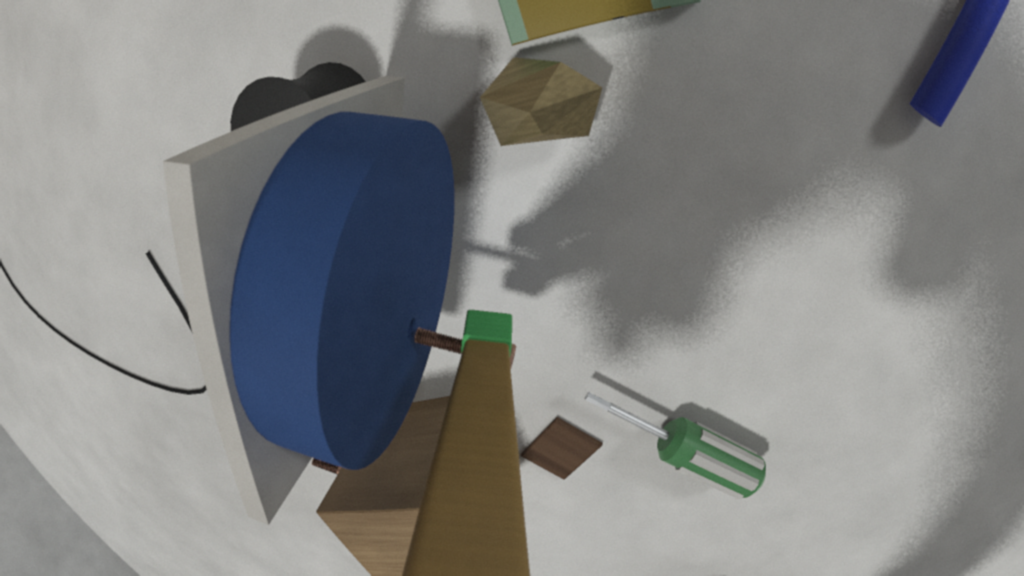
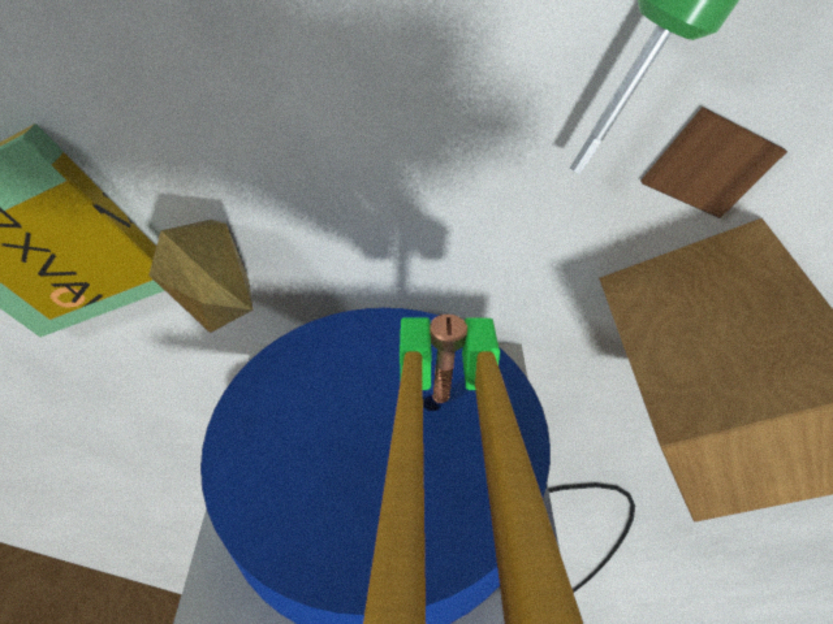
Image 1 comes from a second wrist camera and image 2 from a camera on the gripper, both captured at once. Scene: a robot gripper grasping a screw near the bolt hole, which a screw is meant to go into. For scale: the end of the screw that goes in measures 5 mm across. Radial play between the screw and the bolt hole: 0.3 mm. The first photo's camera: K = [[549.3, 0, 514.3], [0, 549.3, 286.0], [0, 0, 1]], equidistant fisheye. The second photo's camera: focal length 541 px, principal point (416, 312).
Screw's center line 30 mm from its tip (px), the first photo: (511, 359)
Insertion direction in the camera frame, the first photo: [-0.97, -0.20, 0.11]
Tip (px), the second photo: (441, 396)
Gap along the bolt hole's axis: 1 mm

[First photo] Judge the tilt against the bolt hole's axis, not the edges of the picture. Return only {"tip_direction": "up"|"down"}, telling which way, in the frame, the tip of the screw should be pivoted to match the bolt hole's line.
{"tip_direction": "down"}

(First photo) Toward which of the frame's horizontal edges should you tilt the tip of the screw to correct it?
Toward the bottom edge

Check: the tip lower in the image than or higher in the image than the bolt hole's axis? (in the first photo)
Lower

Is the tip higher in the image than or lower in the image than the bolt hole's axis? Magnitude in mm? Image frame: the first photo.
Lower, 1 mm
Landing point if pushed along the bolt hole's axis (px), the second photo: (441, 399)
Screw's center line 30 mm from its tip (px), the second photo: (448, 326)
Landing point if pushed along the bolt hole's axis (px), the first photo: (412, 333)

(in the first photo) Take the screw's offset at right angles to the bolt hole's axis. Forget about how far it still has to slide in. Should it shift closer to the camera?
Yes

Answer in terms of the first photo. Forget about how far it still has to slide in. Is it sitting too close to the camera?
No
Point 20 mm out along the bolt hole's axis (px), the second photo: (434, 358)
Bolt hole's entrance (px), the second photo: (433, 401)
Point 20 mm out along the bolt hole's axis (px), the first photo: (475, 343)
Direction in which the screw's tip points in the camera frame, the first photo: [-0.97, -0.23, 0.10]
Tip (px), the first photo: (417, 334)

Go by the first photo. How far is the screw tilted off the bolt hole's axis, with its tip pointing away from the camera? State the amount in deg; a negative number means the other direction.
-1

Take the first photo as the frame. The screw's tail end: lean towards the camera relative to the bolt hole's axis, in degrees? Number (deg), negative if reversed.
-1
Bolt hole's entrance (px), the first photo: (411, 329)

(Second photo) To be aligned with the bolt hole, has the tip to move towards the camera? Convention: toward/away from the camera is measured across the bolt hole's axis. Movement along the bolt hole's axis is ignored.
Yes
